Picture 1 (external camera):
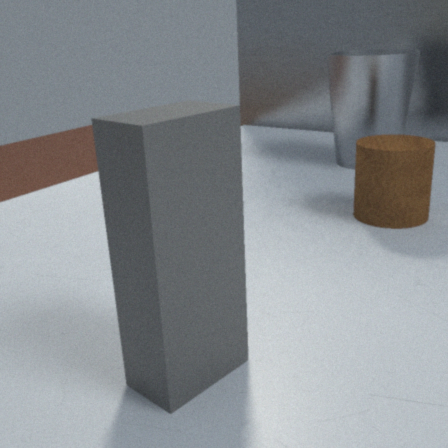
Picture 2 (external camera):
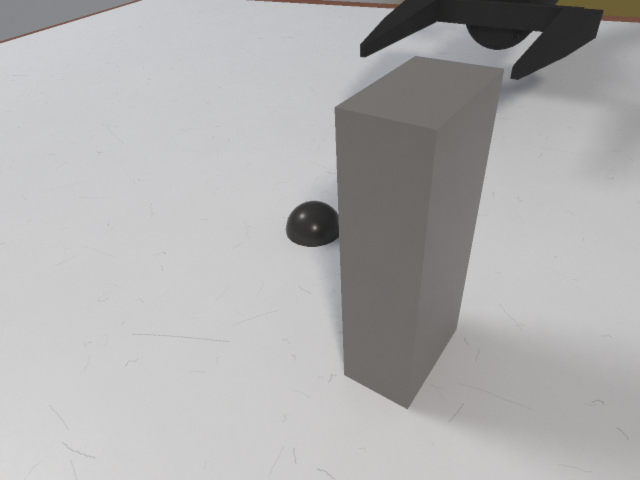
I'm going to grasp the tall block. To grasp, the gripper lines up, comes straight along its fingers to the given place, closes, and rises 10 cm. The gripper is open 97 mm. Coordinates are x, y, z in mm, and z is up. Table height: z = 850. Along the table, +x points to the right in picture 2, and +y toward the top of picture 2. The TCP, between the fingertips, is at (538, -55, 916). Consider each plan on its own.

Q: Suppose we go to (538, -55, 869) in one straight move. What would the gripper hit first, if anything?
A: The table

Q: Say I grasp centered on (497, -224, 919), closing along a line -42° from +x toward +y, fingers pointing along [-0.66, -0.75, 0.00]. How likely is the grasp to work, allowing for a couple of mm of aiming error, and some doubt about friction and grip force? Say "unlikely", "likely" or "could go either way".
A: likely

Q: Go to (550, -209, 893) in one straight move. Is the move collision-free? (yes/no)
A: yes
